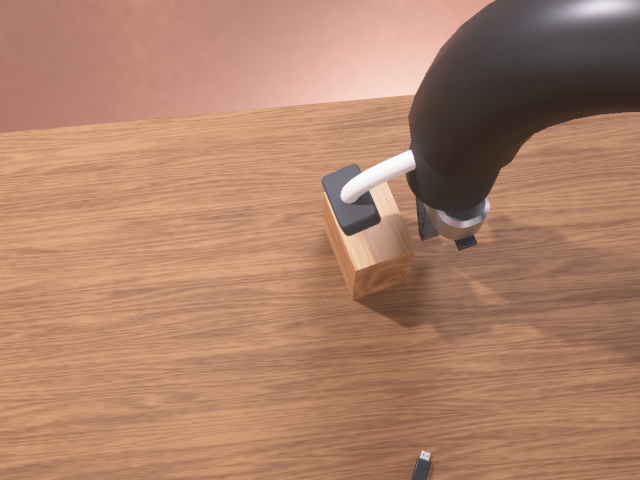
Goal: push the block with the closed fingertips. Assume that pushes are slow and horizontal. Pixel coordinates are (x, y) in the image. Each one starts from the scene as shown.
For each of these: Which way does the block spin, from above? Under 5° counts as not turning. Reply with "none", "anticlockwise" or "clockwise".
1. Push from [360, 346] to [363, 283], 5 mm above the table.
none
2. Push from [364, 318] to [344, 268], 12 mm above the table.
clockwise
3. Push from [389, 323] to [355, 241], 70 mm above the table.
clockwise
